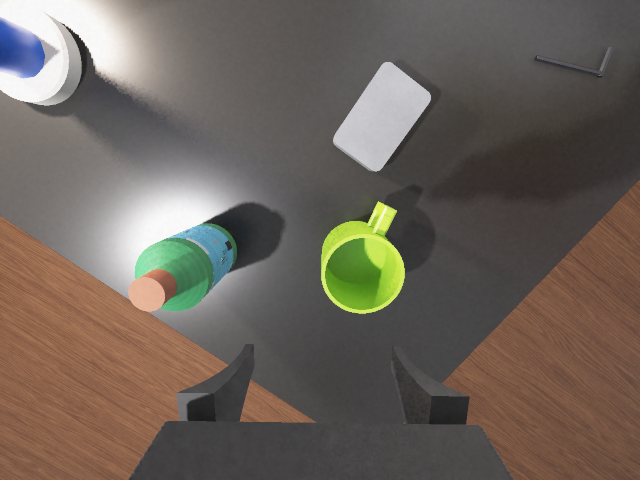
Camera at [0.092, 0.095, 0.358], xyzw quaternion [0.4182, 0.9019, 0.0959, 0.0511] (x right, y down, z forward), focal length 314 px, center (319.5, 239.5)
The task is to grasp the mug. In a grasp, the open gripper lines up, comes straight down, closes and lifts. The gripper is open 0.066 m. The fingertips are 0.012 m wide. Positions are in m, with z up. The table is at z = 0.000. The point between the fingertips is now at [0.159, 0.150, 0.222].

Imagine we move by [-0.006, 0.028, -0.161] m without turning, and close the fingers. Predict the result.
It's held firmly, and lifts cleanly.

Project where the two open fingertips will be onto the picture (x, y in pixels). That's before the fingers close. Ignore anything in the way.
[315, 274] and [382, 274]

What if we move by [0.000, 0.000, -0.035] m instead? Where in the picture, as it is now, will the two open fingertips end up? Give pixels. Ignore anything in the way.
[266, 321] and [378, 322]

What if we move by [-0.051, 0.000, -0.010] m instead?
[322, 270] and [459, 272]

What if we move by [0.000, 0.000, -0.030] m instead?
[265, 325] and [380, 326]

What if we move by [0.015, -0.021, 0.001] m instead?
[199, 352] and [337, 353]

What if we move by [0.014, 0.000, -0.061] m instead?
[261, 317] and [358, 317]

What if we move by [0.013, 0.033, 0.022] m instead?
[284, 448] and [436, 450]

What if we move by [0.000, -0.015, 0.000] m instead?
[229, 336] and [368, 338]

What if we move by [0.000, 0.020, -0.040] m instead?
[294, 336] and [401, 337]
